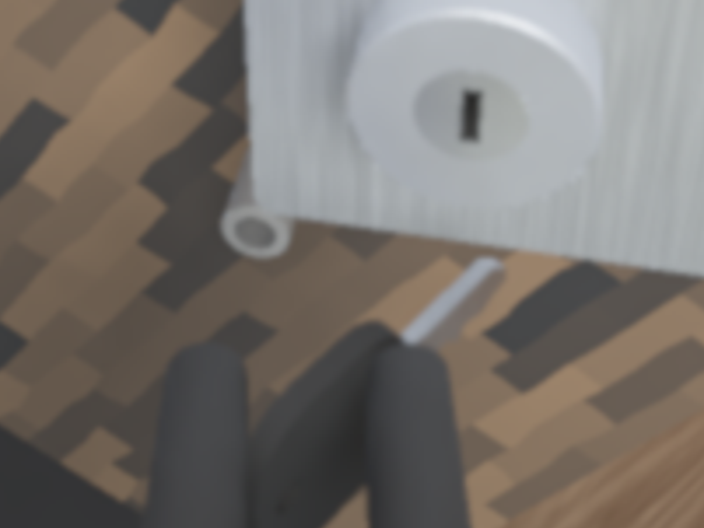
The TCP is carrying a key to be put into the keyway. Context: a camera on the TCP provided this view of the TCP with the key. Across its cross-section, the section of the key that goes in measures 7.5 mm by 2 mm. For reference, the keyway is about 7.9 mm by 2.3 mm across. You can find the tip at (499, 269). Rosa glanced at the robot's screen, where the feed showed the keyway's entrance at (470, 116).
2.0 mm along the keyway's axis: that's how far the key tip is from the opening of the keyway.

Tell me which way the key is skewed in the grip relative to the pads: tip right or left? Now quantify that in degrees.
right, 44 deg
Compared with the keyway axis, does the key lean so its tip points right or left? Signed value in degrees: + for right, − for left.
32
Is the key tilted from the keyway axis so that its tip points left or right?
right
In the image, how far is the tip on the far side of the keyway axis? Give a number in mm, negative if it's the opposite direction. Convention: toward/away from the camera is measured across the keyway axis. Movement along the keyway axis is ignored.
22
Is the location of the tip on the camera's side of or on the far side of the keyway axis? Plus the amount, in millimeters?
far side, 22 mm
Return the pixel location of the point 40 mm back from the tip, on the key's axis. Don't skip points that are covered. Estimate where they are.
(267, 498)
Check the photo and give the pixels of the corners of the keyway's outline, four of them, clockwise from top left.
(462, 88), (482, 91), (479, 142), (459, 140)
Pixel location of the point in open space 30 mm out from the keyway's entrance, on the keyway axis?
(442, 326)
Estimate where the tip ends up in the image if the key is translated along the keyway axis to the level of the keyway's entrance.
(500, 257)
